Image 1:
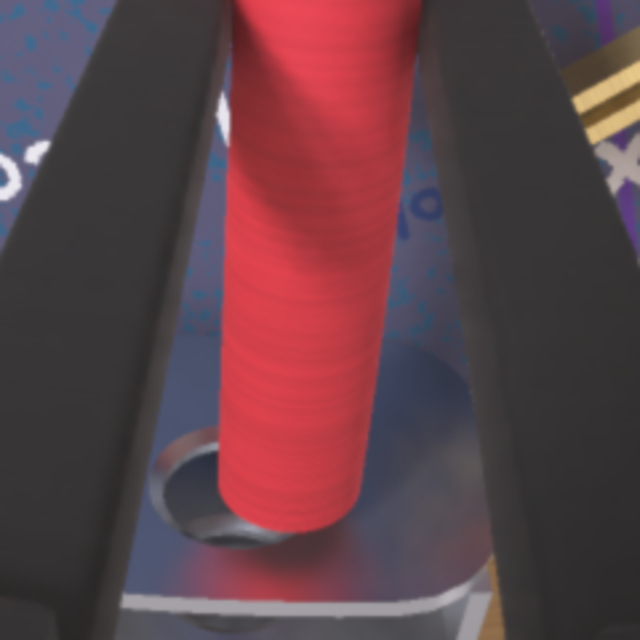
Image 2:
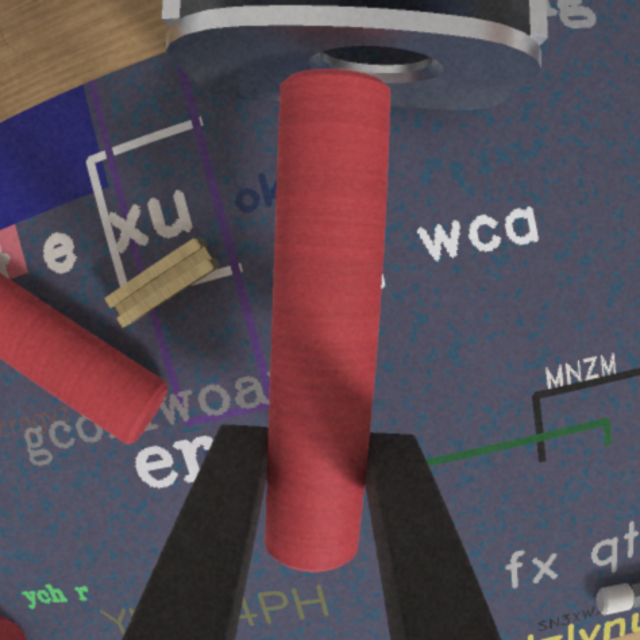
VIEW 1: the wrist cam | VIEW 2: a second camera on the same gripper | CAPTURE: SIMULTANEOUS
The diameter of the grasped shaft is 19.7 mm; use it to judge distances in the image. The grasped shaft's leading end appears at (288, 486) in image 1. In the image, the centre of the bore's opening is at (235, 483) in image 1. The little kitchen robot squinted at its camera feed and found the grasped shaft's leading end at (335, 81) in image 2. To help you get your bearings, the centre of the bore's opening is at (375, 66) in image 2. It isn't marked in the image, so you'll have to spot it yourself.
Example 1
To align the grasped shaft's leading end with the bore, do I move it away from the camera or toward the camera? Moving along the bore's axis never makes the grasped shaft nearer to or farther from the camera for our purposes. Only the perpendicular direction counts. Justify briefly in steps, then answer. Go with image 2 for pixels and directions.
Image 2: tip at (335, 81), bore at (375, 66)
Image 1: tip at (288, 486), bore at (235, 483)
Let g be the gap along the axis, d the offset away from image 2's camera, and s the offset to the right in image 2
s ≈ -7.3 mm
In image 2 it looks 3.1 mm out along the axis: 0.96 g + 0.29 d + 0.01 s = 3.1
In image 1 it looks -0.1 mm out along the axis: 0.66 g + 0.75 d - 0.01 s = -0.1
Solving: g = 4.6 mm, d = -4.3 mm
Answer: Away
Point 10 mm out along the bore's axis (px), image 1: (237, 437)
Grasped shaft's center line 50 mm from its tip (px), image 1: (313, 195)
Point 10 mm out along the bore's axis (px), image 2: (374, 116)
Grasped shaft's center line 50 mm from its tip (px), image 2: (323, 350)
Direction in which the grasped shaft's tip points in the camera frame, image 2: [0.03, -0.95, -0.30]
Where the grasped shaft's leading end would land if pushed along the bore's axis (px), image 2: (336, 57)
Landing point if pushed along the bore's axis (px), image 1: (286, 506)
